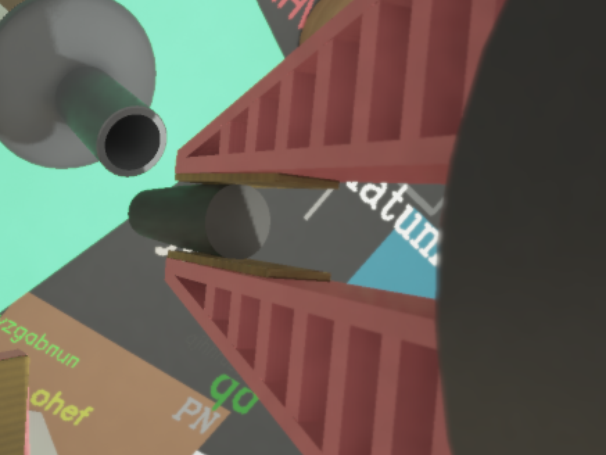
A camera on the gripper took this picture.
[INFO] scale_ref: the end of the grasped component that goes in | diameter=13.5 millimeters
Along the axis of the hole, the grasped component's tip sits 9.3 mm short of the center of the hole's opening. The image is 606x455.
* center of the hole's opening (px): x=132, y=142
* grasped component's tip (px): x=149, y=213
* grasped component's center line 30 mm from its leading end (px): x=217, y=219
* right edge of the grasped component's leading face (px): x=170, y=210
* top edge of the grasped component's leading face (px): x=146, y=189
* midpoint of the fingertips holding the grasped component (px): x=197, y=217
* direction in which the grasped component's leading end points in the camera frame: [-0.39, -0.02, 0.92]
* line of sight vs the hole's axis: 28.0°
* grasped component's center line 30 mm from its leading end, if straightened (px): x=204, y=274
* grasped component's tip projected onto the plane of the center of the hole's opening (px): x=135, y=197
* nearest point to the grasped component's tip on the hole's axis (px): x=147, y=156
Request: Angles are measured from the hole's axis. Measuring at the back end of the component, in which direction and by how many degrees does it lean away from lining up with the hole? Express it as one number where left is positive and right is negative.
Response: -6.2°
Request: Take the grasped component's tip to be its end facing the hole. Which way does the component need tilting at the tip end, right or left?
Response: Right
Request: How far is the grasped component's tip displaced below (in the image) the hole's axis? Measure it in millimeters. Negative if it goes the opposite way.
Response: +14
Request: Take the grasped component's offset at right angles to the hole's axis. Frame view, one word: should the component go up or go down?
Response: up
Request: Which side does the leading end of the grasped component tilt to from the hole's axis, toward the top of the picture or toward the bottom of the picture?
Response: down
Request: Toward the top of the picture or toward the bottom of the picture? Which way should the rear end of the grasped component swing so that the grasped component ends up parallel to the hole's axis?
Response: down
